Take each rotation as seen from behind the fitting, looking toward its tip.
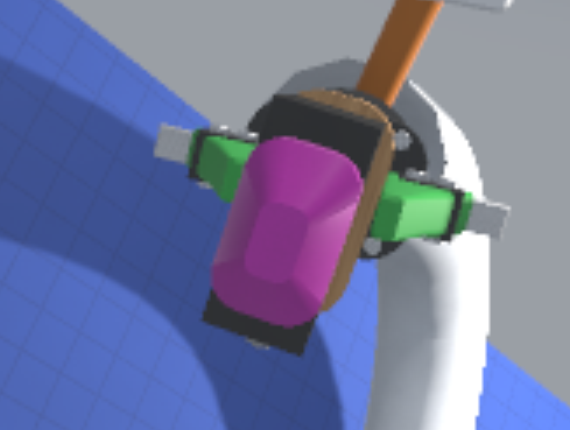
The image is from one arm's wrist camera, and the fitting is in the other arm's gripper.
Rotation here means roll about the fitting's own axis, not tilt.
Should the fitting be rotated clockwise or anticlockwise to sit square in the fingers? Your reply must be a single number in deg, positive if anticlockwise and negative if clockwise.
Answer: -5
